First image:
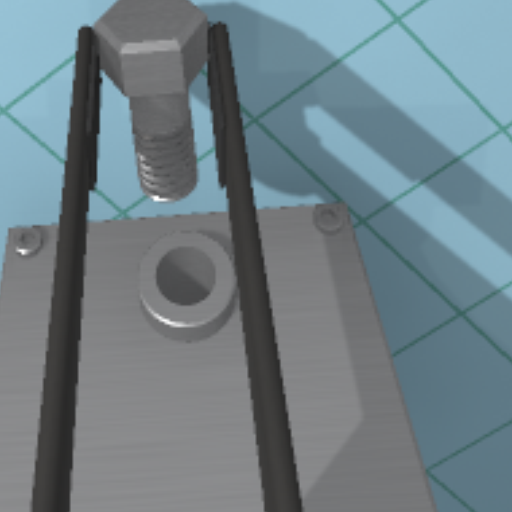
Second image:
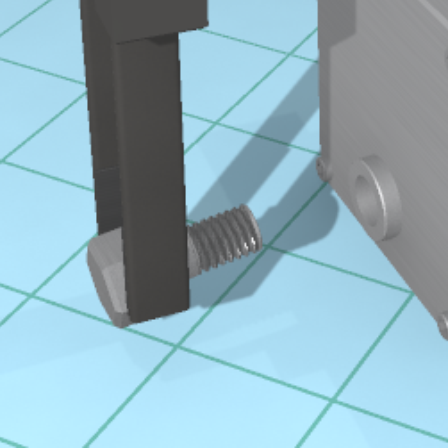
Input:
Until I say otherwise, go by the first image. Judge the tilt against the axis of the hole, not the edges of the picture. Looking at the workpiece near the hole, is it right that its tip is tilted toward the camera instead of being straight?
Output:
Yes
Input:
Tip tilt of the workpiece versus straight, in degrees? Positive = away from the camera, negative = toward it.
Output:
-5°
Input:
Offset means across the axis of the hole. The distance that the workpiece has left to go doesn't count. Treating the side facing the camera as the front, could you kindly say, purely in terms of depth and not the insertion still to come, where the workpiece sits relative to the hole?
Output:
In front of it
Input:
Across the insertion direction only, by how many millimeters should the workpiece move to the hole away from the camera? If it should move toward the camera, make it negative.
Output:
+3.6 mm
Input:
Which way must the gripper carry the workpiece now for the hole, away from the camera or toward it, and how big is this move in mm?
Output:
Away from the camera, 3.6 mm.
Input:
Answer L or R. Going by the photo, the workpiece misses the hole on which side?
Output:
L
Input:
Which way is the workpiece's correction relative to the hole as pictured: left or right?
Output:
Right
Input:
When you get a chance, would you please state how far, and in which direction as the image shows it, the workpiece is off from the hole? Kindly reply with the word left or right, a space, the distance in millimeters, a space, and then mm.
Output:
left 1.6 mm
